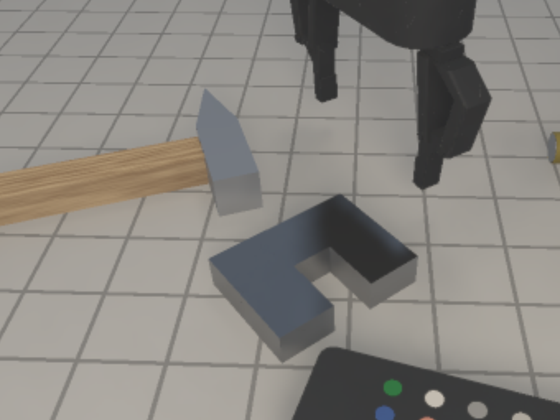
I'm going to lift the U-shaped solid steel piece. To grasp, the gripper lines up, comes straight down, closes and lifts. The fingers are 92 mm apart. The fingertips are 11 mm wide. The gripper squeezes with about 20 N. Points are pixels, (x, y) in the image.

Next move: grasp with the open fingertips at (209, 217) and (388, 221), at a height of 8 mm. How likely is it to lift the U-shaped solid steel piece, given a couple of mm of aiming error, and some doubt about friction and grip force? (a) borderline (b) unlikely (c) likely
b
